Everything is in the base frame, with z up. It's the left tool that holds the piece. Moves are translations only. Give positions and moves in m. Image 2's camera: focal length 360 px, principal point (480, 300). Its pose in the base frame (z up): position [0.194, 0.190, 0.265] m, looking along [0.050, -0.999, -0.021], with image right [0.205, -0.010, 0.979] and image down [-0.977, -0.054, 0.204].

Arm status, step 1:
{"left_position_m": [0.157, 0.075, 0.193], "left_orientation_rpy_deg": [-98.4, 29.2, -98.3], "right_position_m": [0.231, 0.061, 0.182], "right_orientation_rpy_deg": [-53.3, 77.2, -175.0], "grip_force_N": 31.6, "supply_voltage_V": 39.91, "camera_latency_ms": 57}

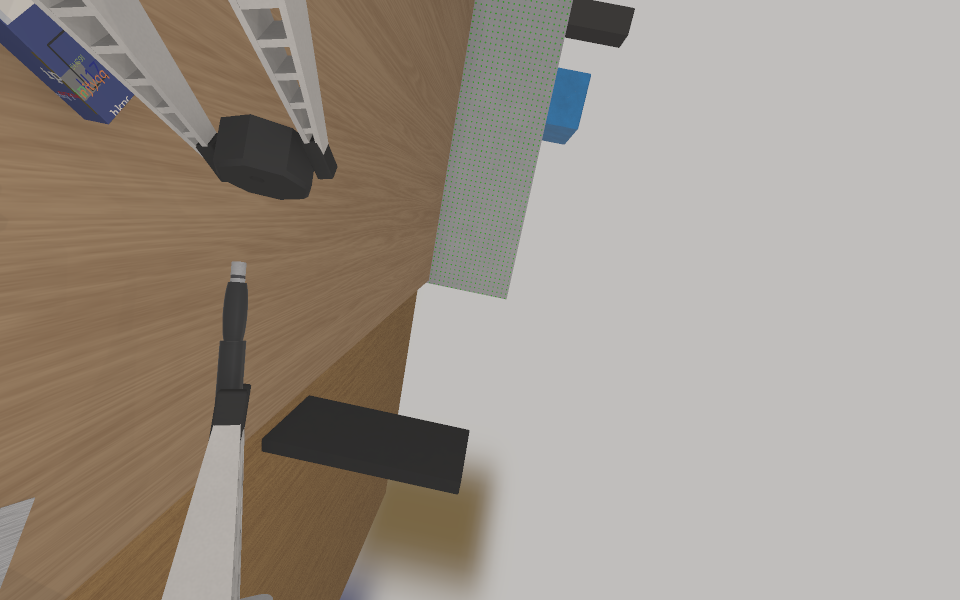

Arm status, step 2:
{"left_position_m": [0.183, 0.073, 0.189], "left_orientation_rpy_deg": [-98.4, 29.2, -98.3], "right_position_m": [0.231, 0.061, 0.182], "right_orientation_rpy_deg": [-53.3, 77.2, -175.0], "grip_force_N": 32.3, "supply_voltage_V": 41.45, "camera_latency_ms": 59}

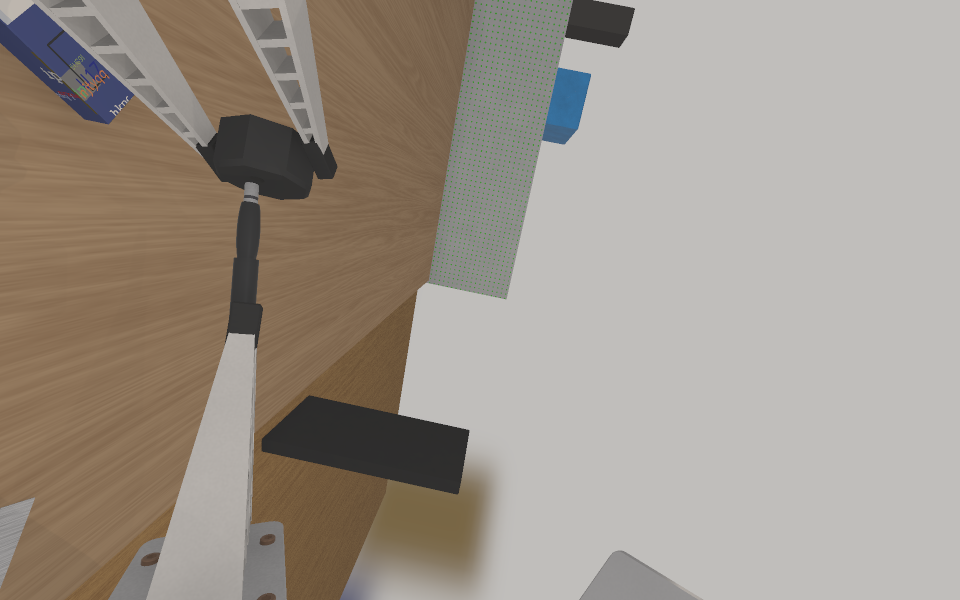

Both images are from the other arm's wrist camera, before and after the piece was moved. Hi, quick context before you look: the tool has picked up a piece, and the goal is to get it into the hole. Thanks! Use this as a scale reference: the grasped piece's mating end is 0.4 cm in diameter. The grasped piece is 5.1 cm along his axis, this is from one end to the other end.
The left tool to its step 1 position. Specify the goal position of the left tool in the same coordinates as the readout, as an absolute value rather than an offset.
[0.157, 0.075, 0.193]

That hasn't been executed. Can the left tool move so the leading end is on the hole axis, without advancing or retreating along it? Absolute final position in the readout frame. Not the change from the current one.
[0.183, 0.073, 0.190]
